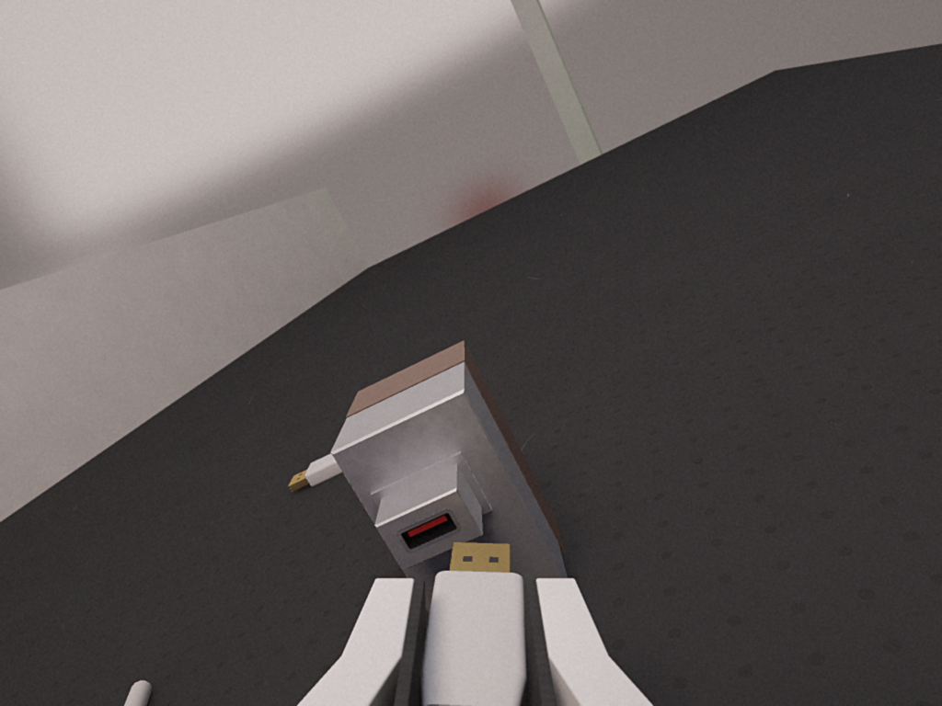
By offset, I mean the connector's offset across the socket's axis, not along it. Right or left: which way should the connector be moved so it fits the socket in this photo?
left
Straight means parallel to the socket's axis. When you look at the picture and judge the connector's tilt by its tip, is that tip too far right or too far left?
The tip is too far right.
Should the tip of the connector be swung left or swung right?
It should be swung left.
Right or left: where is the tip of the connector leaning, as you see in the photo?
right
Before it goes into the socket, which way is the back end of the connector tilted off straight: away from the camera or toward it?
The back end is tilted 2.2° away from the camera.
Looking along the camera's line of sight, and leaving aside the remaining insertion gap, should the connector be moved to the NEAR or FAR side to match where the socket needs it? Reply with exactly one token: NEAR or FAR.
FAR
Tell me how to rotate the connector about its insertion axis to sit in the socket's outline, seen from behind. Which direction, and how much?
Counterclockwise, 26.3 degrees
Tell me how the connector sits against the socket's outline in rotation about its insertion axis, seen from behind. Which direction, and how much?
Clockwise, 26.3 degrees
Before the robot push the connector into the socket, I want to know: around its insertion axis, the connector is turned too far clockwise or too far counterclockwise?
Too far clockwise
